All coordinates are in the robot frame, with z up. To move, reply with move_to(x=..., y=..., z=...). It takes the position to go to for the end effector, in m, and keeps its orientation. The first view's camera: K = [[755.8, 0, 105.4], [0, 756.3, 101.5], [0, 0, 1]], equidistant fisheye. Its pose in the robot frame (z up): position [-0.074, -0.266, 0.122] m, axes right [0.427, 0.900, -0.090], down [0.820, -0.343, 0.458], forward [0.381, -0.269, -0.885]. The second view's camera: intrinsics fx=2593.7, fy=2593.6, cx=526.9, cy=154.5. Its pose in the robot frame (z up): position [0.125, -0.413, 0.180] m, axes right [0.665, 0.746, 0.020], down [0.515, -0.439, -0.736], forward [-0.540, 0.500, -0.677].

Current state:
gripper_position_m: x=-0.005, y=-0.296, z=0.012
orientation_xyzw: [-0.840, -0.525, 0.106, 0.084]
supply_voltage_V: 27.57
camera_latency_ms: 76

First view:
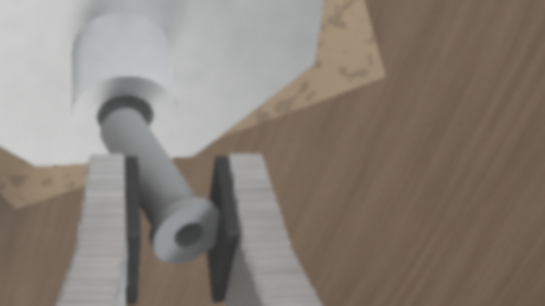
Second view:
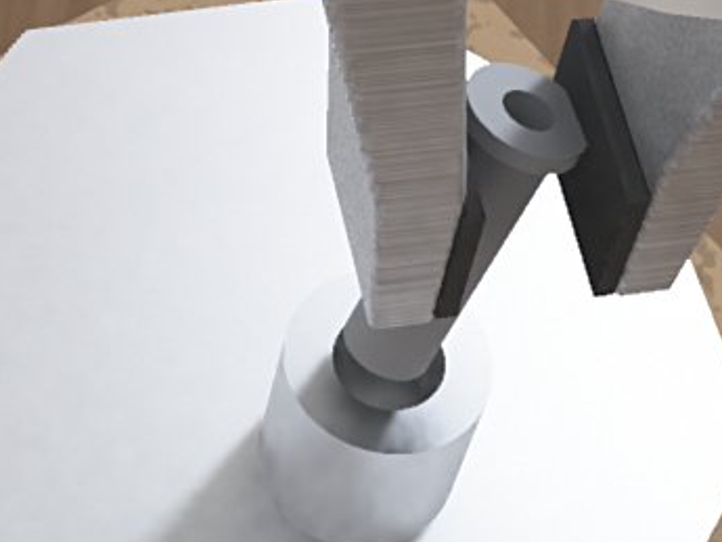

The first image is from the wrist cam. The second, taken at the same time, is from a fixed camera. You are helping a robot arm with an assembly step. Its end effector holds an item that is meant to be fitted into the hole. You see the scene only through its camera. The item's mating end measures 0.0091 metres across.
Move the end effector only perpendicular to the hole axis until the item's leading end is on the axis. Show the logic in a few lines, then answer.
Now at x=-0.005, y=-0.296, z=0.012
Move by x=0.000, y=0.001, z=0.000
x: -0.005 + 0.000 = -0.005
y: -0.296 + 0.001 = -0.295
z: 0.012 + 0.000 = 0.012
Answer: move_to(x=-0.005, y=-0.295, z=0.012)
